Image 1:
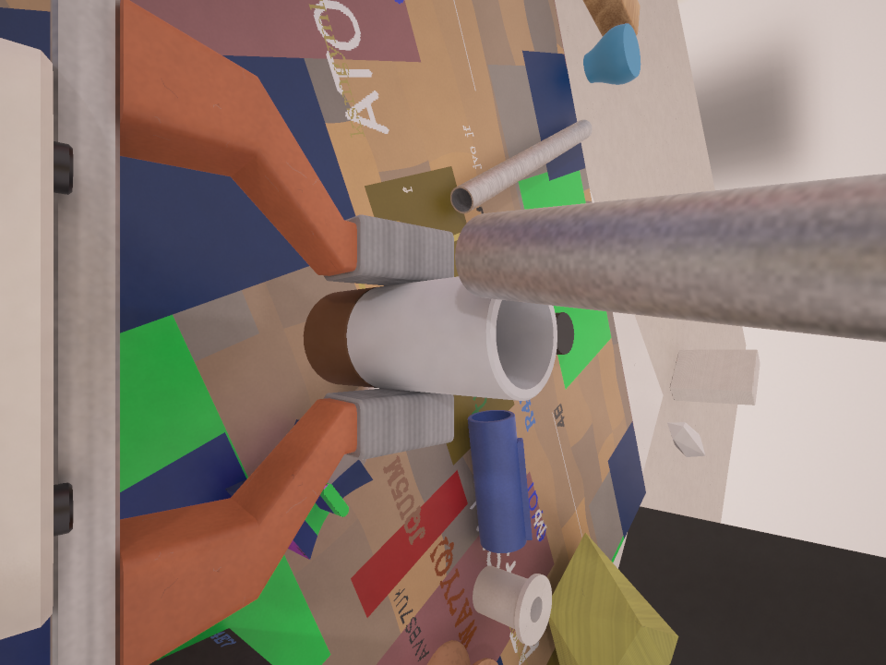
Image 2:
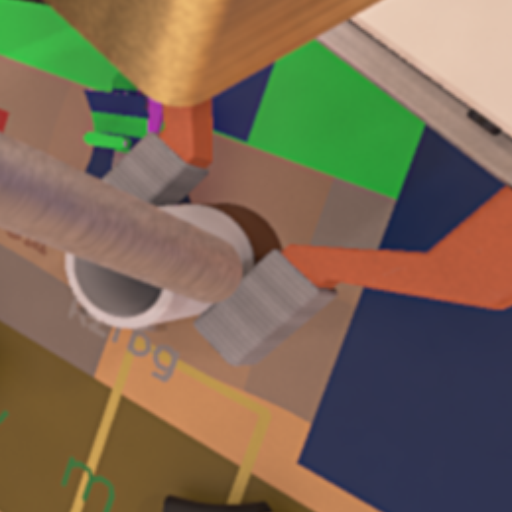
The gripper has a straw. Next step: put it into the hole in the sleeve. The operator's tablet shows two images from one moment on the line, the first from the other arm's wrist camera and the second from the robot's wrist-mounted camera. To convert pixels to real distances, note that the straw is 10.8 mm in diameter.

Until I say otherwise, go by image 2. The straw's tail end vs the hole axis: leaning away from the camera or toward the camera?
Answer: Toward
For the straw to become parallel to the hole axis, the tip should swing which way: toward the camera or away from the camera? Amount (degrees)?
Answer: Toward, 4 degrees
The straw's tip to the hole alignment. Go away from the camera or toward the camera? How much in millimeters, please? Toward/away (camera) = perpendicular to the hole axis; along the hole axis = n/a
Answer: Away, 15 mm
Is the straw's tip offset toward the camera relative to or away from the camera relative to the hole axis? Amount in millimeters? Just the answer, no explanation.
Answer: Toward, 15 mm
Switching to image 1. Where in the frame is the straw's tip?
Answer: (487, 256)
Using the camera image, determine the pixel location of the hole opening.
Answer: (527, 334)
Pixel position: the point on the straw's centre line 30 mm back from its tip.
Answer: (745, 258)
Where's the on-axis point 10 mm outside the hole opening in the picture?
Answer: (590, 333)
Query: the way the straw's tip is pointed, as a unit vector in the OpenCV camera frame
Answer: [-0.61, -0.14, 0.78]
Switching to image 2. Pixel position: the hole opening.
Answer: (117, 268)
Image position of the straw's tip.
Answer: (206, 268)
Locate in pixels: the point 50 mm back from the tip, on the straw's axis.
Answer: (42, 198)
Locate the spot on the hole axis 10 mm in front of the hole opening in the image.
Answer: (87, 272)
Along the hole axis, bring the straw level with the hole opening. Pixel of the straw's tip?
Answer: (210, 268)
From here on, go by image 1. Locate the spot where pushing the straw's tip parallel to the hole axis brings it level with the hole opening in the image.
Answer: (478, 257)
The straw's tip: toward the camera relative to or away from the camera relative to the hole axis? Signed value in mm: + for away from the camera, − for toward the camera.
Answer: -11
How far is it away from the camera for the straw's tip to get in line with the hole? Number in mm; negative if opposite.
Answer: 11
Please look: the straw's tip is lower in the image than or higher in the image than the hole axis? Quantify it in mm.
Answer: Higher, 11 mm
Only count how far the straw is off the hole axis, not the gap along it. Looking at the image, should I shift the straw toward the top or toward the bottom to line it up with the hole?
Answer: Shift it toward the bottom of the image.
